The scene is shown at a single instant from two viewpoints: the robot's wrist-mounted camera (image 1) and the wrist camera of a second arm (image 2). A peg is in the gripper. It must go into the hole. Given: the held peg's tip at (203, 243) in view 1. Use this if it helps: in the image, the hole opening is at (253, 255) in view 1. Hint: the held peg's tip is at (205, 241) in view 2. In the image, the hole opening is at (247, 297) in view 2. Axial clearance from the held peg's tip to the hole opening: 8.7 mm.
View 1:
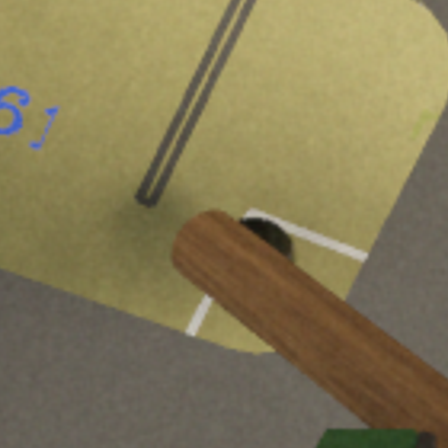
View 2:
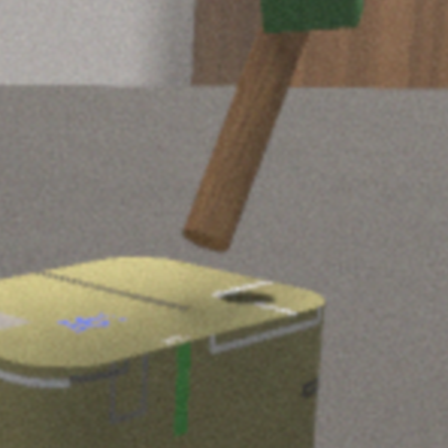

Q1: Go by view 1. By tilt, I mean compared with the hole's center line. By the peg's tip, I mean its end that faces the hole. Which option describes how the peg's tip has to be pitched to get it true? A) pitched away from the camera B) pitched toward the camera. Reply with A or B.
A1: A
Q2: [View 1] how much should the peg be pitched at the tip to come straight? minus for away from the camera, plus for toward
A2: -15°
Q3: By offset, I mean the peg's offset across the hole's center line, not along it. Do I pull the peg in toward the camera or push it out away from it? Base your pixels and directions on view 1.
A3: Push it out away from the camera, 5.9 mm.
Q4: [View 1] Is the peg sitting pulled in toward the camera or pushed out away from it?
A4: Pulled in toward the camera, 5.9 mm.
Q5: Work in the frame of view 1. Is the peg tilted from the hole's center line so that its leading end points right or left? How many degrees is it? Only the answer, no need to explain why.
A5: Left, 30°
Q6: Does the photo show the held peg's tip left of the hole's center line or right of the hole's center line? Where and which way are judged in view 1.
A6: Left
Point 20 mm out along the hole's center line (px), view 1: (268, 344)
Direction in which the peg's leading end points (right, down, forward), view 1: [-0.72, -0.41, 0.56]
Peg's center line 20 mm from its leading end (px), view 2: (252, 114)
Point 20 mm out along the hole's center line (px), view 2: (255, 158)
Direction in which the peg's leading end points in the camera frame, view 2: [-0.35, 0.92, -0.16]
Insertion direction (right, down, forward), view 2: [-0.03, 0.94, 0.33]
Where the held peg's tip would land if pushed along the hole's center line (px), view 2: (202, 301)
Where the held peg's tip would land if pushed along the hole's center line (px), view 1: (199, 209)
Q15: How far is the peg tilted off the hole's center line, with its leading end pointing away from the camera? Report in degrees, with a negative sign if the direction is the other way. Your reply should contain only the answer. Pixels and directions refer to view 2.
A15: -30
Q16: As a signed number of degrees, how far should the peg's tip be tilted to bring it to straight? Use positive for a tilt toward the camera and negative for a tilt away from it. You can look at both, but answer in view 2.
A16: -30°
